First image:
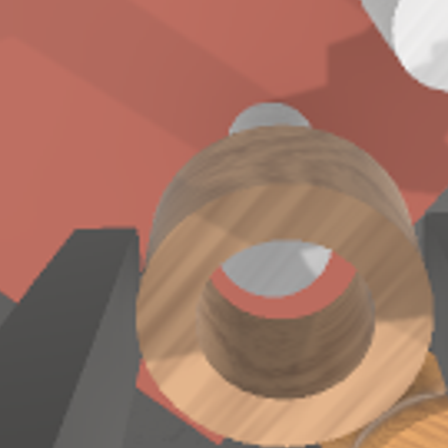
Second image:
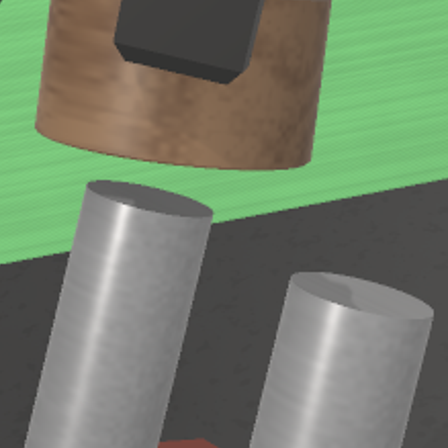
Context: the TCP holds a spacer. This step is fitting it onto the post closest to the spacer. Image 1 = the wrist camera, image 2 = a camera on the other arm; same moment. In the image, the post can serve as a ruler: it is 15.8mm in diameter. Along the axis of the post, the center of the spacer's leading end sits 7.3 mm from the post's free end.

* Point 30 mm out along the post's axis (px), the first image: [275, 326]
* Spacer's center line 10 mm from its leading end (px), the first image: [283, 283]
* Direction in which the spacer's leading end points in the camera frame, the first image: [-0.04, -0.43, 0.90]
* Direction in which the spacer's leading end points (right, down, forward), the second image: [-0.13, 0.99, 0.05]
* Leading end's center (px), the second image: [173, 144]
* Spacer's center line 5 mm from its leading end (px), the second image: [178, 103]
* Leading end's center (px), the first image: [281, 249]
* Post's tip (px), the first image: [273, 241]
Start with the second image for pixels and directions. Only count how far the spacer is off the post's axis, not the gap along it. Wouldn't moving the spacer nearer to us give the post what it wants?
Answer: No
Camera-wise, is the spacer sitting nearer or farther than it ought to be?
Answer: nearer
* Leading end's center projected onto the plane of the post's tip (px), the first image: [281, 231]
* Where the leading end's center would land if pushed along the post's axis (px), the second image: [159, 202]
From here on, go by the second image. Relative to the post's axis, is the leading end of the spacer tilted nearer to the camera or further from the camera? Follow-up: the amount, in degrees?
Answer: 1 deg nearer
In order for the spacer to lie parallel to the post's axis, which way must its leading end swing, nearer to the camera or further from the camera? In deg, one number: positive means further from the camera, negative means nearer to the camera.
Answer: 1
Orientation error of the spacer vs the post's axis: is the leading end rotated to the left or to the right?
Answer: Right
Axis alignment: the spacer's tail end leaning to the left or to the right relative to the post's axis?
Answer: Left
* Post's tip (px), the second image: [150, 198]
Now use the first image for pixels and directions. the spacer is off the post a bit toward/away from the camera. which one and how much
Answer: toward, 1 mm
